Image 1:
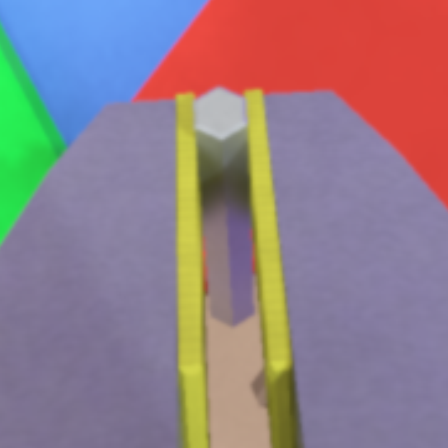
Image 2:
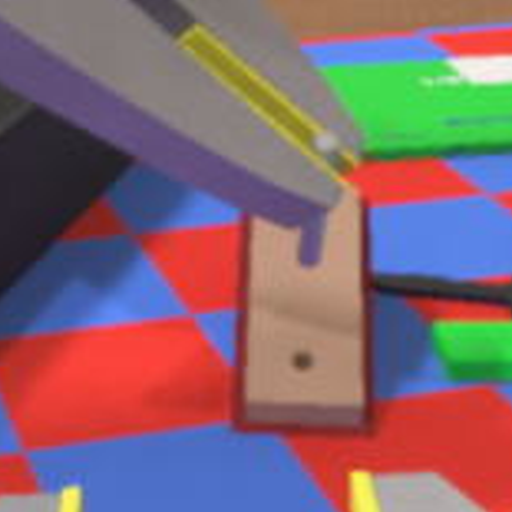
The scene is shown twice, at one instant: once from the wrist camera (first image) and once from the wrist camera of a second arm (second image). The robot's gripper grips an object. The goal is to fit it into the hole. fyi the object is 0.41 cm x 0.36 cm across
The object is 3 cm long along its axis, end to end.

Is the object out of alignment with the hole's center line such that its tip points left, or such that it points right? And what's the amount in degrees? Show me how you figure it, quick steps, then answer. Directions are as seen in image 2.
Tip at (307, 260)
30 mm back along its center line: (326, 141)
If it were straight, that would be at (314, 131)
The difference has a component of 12.0 px right
At about 6.58 px/mm, that's 12.0 / 6.58 = 1.8 mm
Its rear end leans asin(1.8 / 30) = 3° that way, so its tip points left
Answer: Left, 3 deg
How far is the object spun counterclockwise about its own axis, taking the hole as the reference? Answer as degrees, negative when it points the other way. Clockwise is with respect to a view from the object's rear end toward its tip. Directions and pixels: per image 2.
-19
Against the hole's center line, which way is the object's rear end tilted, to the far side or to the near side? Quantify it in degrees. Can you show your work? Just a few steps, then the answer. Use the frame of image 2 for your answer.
If it were straight, the object would be seen about 41° from end-on
It's seen about 38° from end-on
Its rear end leans 41 - 38 = 3° to the near side, so its tip points to the far side
Answer: Near side, 3 deg
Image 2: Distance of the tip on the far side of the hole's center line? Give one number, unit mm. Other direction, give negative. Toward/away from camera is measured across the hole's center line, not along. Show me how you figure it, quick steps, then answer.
Image 2: tip at (307, 260), hole at (302, 360)
Image 1: tip at (231, 304), hole at (273, 387)
Let g be the gap along the axis, d the offset away from image 2's camera, and s the offset to the right in image 2
s ≈ 0.0 mm
In image 2 it looks 16.7 mm out along the axis: 0.61 g + 0.79 d = 16.7
In image 1 it looks -2.3 mm across the axis (right is positive): -0.97 d - 0.23 s = -2.3
Solving: g = 24.3 mm, d = 2.4 mm
Answer: 2.4
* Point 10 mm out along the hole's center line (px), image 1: (268, 351)
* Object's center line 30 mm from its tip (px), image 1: (220, 113)
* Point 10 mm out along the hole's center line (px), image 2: (304, 325)
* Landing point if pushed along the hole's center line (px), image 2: (303, 350)
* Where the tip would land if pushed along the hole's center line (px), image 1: (249, 397)
